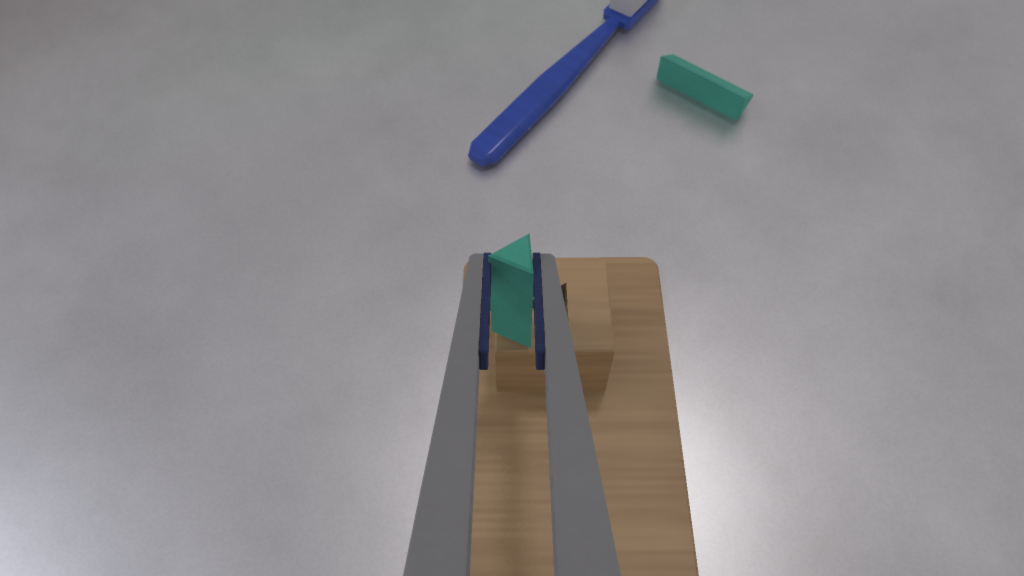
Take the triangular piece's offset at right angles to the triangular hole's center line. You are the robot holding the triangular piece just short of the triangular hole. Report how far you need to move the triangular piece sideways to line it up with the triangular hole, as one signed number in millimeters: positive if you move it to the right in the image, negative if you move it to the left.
+8.3 mm
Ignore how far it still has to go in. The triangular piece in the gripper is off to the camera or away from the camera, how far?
To the camera, 9.1 mm.
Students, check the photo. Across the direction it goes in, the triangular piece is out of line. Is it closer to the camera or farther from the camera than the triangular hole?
Closer
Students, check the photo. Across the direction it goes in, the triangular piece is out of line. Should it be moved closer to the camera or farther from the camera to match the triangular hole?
Farther
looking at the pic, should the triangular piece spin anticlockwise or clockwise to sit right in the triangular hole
clockwise
